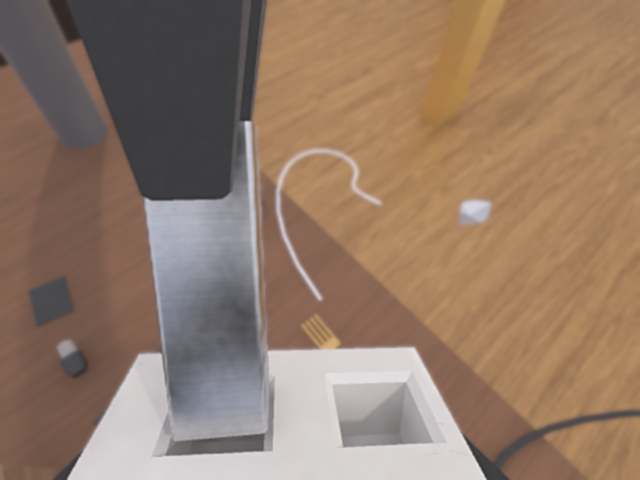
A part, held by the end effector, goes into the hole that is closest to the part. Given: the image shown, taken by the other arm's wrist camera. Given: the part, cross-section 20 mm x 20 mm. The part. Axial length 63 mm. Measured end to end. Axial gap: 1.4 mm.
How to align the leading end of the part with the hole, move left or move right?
Left
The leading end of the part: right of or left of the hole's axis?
Right
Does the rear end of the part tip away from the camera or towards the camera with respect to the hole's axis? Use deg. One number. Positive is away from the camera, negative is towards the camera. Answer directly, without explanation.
+5.5
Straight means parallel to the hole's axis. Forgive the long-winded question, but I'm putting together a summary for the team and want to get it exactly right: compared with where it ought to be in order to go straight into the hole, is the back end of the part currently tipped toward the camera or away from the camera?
Away
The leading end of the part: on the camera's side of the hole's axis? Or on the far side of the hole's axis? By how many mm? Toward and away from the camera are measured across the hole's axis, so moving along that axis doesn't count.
0.4 mm to the camera's side
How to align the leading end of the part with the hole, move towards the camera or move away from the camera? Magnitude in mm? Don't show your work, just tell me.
0.4 mm away
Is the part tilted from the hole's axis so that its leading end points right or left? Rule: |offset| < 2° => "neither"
neither
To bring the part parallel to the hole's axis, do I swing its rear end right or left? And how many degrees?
1.2° right
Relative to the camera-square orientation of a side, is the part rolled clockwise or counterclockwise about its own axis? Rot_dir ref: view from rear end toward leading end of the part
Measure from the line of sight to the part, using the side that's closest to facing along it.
Clockwise
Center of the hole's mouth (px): (221, 410)
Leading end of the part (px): (225, 406)
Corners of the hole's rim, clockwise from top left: (186, 382), (267, 380), (263, 443), (164, 448)
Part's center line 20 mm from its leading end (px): (219, 327)
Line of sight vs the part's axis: 54.2°
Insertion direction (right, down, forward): [-0.04, 0.95, 0.32]
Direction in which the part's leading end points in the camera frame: [0.01, 0.97, 0.24]
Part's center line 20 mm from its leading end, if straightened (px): (221, 331)
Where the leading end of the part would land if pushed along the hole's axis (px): (225, 410)
